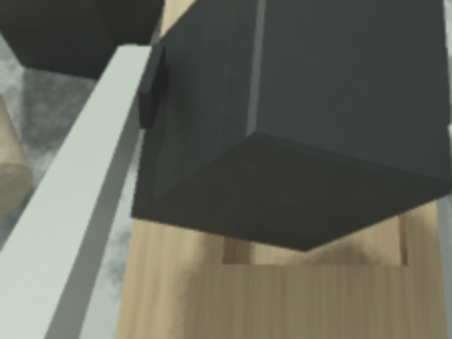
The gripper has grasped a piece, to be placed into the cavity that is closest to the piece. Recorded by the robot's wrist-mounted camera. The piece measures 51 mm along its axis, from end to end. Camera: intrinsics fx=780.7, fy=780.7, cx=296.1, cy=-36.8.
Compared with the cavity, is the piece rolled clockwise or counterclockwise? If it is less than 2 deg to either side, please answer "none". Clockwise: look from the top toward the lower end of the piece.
none

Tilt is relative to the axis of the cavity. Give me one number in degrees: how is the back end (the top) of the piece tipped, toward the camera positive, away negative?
+11°

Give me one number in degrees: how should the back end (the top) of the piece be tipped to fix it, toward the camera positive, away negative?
-11°
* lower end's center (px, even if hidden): [229, 144]
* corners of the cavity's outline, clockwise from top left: [234, 97], [397, 97], [408, 265], [221, 264]
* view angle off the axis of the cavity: 22 deg
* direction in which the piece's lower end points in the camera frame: [-0.50, 0.47, 0.73]
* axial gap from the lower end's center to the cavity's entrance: 24.3 mm
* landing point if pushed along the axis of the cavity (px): [241, 188]
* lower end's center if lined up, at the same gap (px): [311, 131]
